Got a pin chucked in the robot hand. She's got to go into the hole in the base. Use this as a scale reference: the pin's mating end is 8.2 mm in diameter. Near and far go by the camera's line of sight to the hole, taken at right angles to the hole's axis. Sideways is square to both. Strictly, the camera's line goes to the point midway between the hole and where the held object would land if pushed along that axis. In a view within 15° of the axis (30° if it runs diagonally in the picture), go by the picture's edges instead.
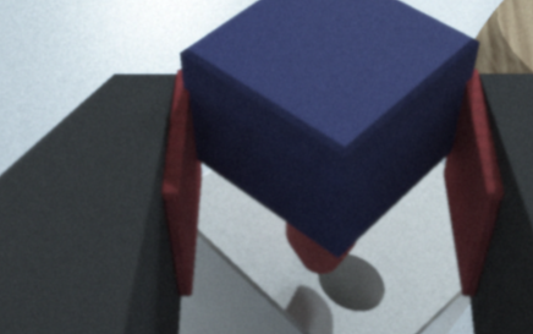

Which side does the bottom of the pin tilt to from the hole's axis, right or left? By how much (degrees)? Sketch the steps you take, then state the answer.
Bottom at (320, 257)
30 mm back along its center line: (330, 58)
If it were straight, that would be at (422, 61)
The difference has a component of 80.2 px left
At about 10.92 px/mm, that's 80.2 / 10.92 = 7.3 mm
Its tail end leans asin(7.3 / 30) = 14° that way, so its bottom points right
So: right, 14°
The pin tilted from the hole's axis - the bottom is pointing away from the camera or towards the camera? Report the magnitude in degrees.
away, 9°
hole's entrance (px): (351, 281)
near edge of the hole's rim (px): (339, 305)
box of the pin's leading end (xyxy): [301, 242, 340, 274]
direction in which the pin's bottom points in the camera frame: [0.00, 0.67, 0.74]
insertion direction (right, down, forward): [-0.29, 0.67, 0.69]
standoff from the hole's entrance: 2.6 mm
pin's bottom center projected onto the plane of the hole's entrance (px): (314, 271)
